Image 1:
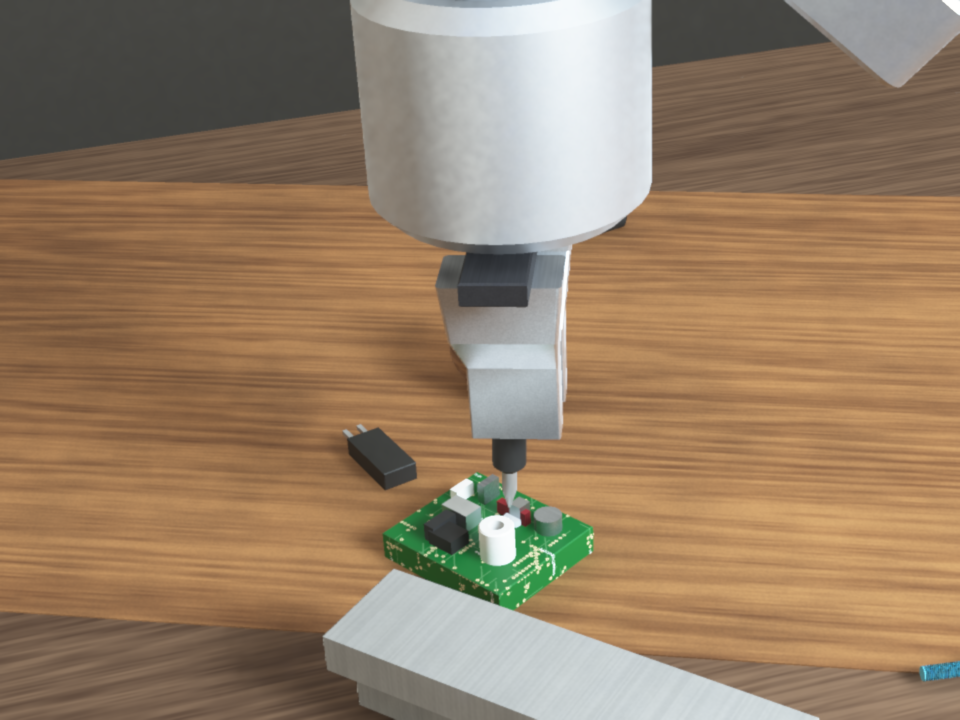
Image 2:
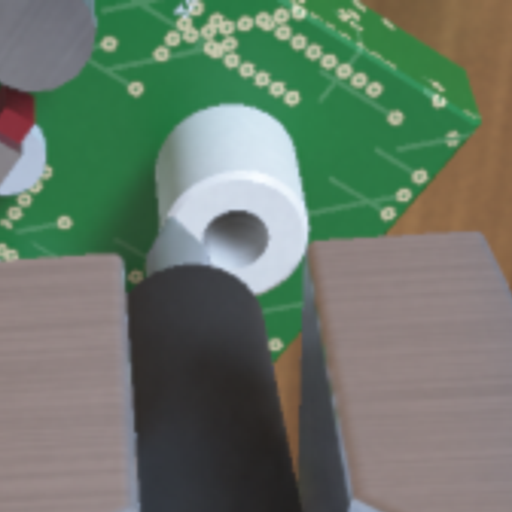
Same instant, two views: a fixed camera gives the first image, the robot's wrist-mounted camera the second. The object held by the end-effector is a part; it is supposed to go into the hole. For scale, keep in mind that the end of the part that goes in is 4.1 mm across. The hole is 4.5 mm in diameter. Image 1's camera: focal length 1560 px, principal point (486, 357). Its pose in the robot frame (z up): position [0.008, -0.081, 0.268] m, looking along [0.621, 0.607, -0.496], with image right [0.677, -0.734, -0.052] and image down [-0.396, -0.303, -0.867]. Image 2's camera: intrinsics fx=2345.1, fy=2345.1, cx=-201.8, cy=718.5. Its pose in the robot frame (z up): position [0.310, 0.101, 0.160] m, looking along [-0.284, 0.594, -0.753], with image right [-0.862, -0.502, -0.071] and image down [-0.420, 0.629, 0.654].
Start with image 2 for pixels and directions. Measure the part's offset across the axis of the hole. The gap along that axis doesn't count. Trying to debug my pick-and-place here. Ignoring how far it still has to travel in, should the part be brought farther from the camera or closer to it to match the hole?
Farther
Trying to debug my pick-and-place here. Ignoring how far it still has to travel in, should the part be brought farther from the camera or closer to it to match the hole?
Farther
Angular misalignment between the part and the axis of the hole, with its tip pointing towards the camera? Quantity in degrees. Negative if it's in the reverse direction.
-2
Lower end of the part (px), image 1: (509, 507)
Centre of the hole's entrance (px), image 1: (496, 525)
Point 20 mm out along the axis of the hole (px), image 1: (492, 463)
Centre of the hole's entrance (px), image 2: (235, 239)
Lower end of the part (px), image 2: (171, 220)
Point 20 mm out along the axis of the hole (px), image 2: (258, 405)
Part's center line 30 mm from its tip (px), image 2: (207, 468)
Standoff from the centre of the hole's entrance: 3.0 mm
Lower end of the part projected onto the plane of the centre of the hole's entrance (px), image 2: (169, 198)
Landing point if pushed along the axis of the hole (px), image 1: (510, 516)
